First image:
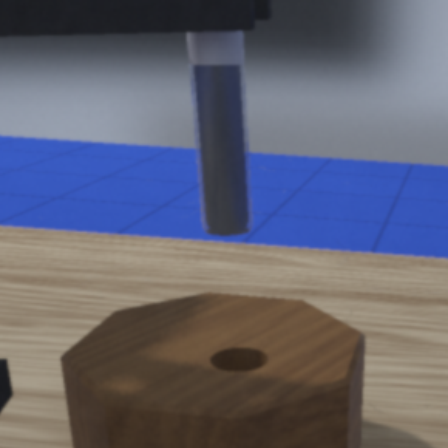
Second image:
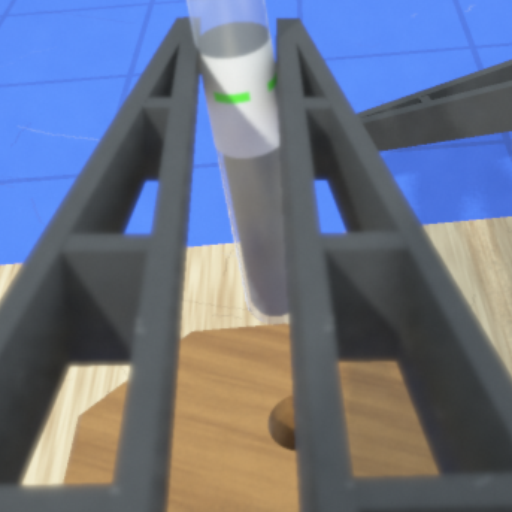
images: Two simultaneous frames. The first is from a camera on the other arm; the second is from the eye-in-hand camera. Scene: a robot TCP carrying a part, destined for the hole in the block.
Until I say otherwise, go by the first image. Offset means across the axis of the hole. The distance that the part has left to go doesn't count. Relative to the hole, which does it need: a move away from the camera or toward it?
toward

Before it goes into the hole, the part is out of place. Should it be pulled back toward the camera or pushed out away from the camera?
Pulled back

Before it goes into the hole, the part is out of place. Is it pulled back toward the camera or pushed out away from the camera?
Pushed out

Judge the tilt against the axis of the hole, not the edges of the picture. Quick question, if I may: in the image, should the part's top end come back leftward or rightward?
It should come back 2° rightward.

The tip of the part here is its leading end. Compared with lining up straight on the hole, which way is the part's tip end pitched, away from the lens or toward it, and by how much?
Toward the lens, 3°

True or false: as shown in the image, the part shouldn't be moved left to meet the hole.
True

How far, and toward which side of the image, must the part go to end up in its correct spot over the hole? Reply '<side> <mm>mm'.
right 1mm
